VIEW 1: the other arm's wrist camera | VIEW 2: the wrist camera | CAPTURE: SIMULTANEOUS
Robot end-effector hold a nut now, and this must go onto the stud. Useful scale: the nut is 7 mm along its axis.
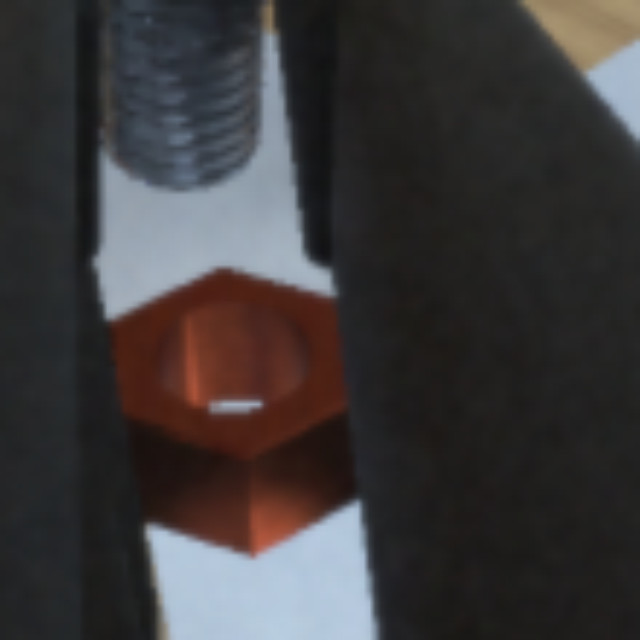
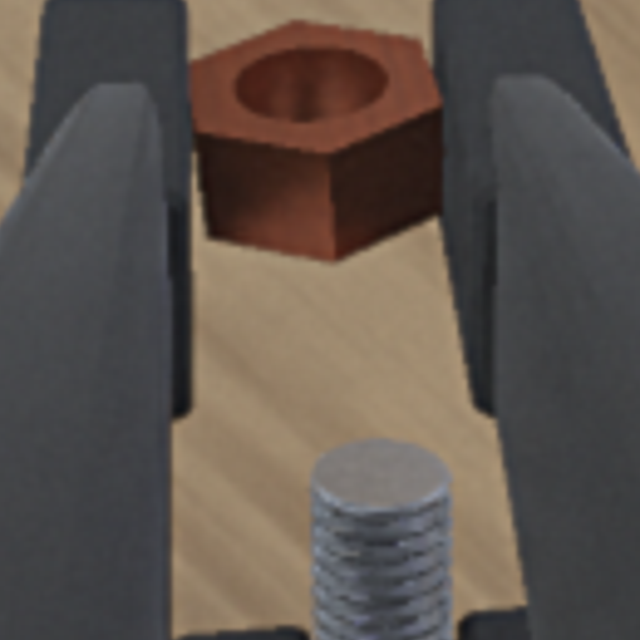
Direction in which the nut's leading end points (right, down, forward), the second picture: [0.09, 0.92, 0.38]
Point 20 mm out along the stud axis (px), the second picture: (375, 135)
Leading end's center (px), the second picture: (318, 194)
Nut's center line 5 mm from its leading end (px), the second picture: (312, 113)
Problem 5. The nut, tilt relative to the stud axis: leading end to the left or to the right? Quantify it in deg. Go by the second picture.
3° right
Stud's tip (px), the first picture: (180, 137)
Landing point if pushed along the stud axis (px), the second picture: (324, 466)
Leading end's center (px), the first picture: (233, 355)
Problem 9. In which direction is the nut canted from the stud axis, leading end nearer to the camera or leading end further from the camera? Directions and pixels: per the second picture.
Further
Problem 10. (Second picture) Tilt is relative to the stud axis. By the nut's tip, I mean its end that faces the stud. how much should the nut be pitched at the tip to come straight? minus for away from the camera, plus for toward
+7°
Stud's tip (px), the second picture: (380, 471)
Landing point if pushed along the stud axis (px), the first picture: (240, 122)
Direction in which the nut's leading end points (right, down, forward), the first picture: [-0.07, -0.89, -0.46]
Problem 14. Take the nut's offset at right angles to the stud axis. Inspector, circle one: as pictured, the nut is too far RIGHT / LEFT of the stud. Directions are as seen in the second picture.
Left
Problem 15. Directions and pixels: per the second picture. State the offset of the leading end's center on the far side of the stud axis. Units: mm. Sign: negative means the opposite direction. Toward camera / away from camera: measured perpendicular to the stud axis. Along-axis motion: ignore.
0.6
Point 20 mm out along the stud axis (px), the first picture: (175, 419)
